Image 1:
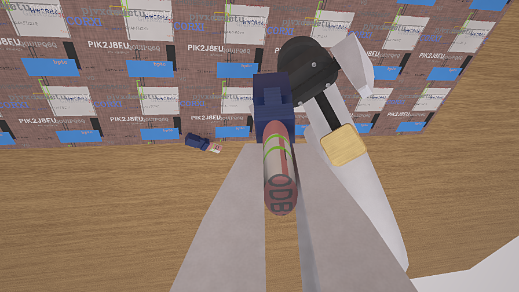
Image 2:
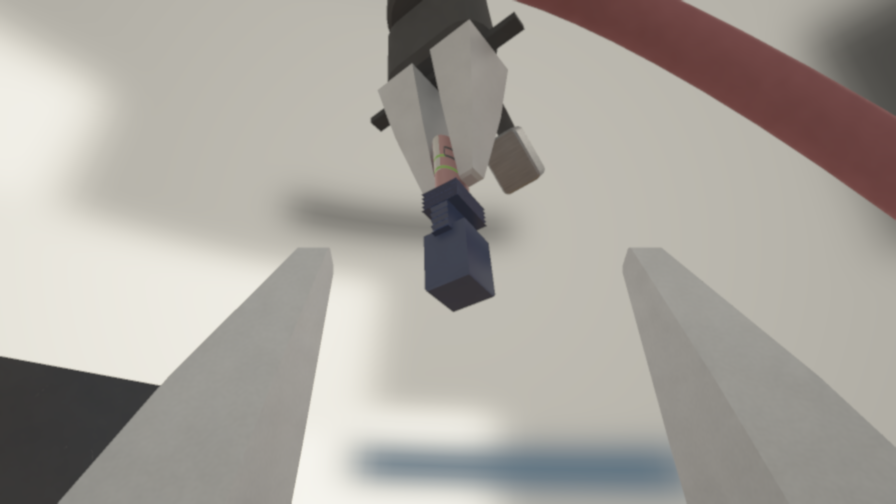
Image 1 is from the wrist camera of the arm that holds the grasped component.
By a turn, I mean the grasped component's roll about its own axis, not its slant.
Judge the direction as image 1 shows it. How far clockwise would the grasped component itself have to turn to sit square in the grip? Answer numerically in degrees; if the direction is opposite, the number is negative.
5
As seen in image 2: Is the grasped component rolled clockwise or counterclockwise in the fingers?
Clockwise
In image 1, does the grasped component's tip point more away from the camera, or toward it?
Away
